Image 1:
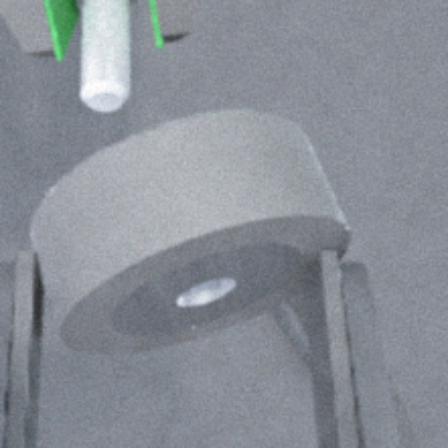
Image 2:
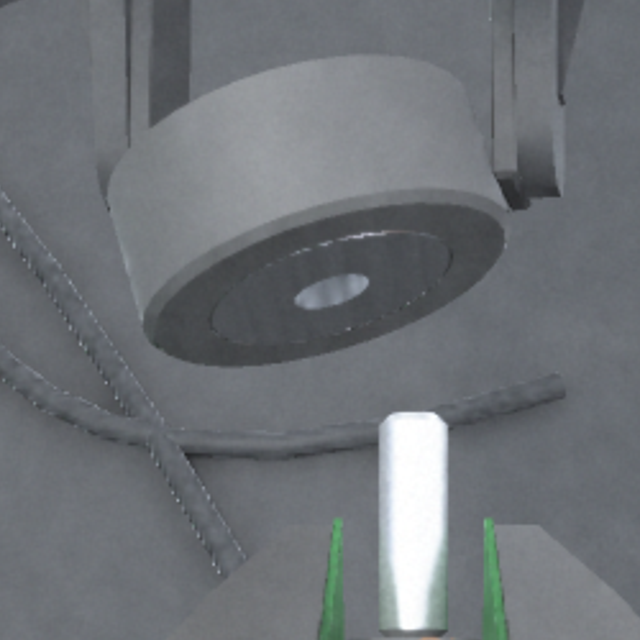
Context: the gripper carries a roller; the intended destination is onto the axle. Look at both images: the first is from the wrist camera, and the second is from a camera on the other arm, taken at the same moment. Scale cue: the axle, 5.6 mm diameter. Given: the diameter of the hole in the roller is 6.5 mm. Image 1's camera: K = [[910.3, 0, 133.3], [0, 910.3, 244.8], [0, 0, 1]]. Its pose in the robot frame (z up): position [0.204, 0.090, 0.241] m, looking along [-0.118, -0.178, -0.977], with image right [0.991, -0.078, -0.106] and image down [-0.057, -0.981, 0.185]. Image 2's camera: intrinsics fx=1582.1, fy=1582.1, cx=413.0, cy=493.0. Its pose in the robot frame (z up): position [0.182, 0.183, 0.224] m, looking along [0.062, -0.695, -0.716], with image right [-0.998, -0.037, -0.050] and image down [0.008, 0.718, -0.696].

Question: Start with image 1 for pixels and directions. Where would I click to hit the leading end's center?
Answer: [169, 192]

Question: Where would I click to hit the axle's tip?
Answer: [104, 101]

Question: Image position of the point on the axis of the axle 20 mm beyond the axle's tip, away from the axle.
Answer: [102, 258]

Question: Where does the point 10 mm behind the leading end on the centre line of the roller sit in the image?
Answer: [198, 271]

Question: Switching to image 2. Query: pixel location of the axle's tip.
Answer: [413, 416]

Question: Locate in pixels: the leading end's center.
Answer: [332, 291]

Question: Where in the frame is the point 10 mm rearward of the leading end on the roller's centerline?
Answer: [299, 186]

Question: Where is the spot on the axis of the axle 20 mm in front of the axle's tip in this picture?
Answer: [413, 181]

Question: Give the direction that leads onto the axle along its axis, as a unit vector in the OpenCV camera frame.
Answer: [0.00, 0.99, -0.13]

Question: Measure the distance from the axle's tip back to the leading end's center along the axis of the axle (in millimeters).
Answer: 11.2

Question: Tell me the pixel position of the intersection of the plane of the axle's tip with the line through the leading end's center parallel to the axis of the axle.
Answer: [331, 422]

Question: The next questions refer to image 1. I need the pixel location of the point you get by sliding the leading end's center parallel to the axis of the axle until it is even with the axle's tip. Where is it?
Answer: [167, 108]

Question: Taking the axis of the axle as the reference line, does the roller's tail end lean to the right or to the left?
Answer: right

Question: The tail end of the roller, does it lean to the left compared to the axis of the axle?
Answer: no

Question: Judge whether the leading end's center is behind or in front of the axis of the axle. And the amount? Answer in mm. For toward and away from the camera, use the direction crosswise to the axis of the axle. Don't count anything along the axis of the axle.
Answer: 1.3 mm behind

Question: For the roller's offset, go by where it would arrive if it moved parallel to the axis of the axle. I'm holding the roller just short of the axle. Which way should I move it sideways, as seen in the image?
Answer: Left.

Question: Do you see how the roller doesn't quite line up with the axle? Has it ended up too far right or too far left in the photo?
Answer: It's ended up too far right.

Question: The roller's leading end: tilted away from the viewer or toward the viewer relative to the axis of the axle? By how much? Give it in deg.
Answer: 2 deg toward

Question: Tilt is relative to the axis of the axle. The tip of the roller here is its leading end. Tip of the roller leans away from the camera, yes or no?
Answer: No
